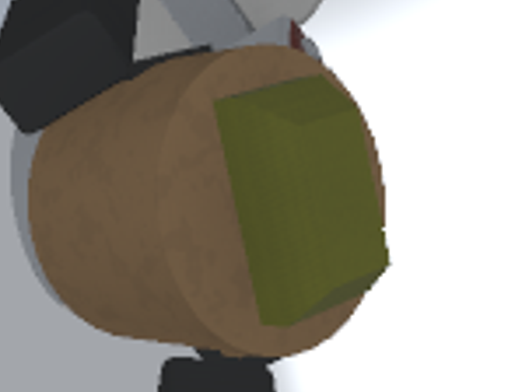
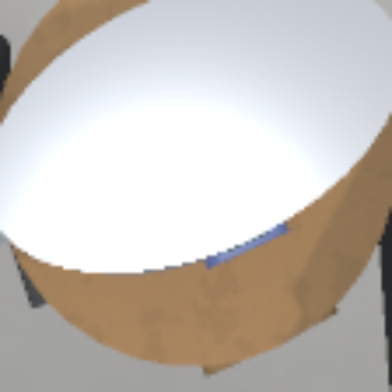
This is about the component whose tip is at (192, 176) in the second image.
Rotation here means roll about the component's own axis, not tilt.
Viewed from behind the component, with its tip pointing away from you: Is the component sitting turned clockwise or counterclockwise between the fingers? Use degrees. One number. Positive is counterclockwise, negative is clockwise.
+29

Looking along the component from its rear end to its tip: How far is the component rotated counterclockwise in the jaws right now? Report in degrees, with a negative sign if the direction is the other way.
+29

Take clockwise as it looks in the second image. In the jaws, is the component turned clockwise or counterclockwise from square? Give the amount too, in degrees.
29° counterclockwise

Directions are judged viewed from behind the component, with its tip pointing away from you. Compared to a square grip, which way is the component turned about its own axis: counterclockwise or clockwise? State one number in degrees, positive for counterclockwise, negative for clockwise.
+29
